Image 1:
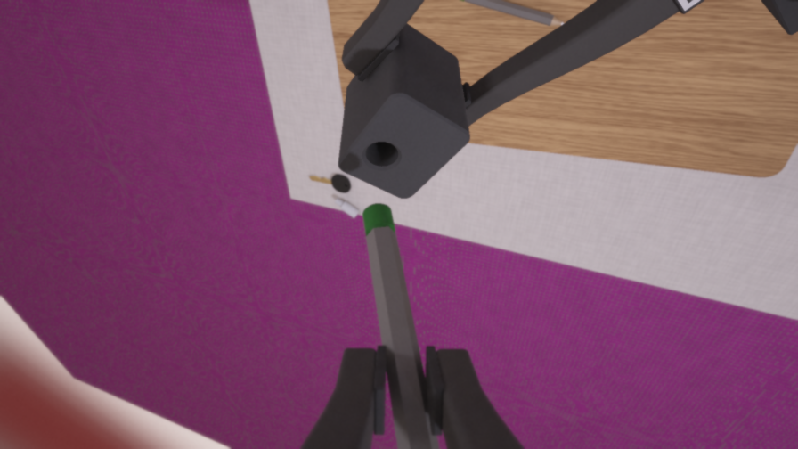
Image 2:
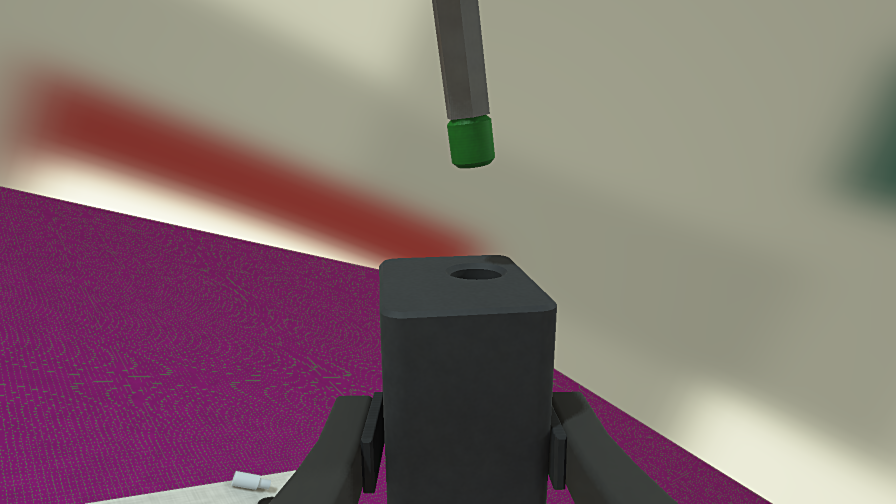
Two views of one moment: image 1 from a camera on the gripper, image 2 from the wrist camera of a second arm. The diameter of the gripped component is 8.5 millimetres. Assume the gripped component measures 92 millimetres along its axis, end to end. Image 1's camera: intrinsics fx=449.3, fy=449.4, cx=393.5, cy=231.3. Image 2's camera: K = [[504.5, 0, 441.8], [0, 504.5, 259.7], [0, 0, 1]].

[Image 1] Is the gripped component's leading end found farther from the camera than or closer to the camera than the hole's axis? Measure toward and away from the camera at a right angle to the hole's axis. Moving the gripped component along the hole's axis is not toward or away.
farther
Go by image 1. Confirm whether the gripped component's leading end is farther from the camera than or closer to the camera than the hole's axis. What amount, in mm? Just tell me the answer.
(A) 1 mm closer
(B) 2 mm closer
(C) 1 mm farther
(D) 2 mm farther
D
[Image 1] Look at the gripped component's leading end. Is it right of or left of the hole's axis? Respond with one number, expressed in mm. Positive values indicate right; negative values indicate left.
-1
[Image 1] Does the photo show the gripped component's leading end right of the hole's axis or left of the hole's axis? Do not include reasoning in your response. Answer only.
left
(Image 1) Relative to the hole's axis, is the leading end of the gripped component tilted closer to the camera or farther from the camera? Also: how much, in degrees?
1 degree closer
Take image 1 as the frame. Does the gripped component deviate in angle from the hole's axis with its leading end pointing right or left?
left
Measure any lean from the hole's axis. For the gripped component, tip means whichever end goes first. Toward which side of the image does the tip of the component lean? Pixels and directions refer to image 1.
Left
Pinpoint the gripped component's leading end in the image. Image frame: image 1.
[376, 210]
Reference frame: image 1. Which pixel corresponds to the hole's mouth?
[381, 156]
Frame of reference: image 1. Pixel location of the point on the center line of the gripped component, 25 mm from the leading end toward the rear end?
[389, 284]
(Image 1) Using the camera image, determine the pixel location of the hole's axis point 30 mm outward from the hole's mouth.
[379, 231]
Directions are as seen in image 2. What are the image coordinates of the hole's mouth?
[476, 270]
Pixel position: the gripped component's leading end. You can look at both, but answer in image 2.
[474, 165]
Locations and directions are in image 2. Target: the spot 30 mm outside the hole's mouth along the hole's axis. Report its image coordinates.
[477, 114]
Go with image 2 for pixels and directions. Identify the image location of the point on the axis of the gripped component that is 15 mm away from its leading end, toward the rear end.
[464, 84]
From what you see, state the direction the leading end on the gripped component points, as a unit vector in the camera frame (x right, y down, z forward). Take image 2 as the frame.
[0.14, 0.93, 0.33]
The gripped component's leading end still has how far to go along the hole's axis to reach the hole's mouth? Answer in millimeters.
21 mm
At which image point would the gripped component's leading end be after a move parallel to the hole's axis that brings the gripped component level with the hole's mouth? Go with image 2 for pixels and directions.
[473, 267]
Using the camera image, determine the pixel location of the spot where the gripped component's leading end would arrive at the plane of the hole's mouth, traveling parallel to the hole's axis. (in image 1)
[378, 161]
